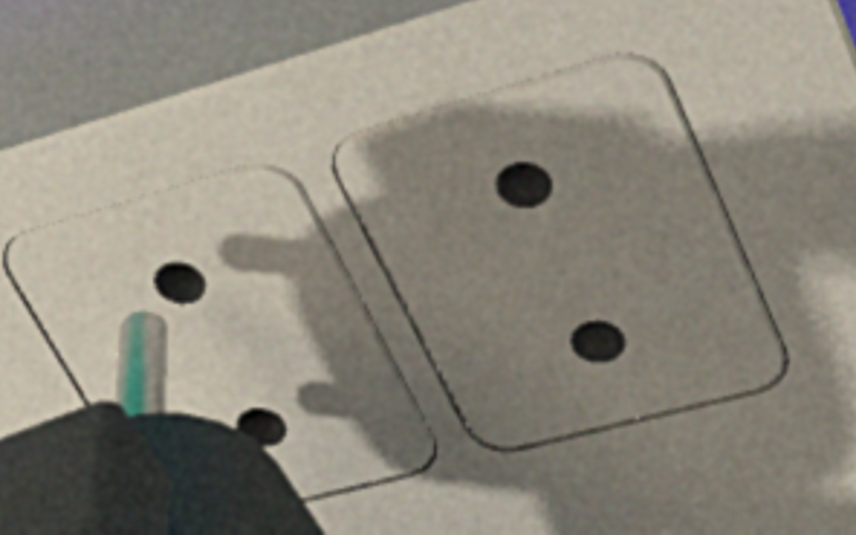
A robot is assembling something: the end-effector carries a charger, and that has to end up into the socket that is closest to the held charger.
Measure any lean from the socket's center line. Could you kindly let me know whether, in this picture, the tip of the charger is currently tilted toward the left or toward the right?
The tip is tilted toward the left.
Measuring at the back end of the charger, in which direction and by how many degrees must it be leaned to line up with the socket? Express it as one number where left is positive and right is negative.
+8.8°
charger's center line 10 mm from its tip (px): (192, 488)
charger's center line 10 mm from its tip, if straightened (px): (174, 487)
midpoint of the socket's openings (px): (221, 356)
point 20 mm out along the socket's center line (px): (187, 528)
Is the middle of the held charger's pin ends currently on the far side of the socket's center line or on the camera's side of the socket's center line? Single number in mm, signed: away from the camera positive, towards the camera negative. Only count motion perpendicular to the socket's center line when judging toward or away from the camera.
-4.2
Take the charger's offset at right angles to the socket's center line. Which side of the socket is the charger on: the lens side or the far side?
the lens side
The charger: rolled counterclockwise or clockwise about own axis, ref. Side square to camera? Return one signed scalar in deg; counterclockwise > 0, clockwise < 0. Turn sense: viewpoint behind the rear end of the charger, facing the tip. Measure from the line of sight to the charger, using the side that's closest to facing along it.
27.8
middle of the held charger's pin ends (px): (192, 397)
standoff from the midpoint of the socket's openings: 9.9 mm
